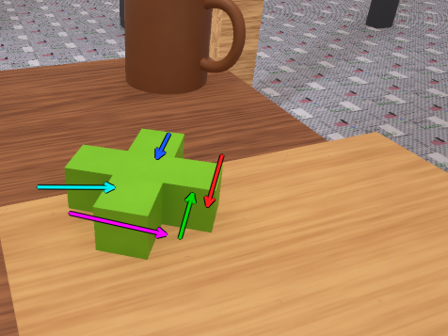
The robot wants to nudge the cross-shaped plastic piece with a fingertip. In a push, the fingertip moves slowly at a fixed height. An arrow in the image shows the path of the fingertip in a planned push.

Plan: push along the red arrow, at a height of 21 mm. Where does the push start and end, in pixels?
From [222, 155] to [207, 205]

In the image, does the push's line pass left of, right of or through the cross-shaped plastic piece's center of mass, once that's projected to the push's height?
Right of it

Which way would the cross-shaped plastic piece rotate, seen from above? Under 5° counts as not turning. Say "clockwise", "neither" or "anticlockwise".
clockwise
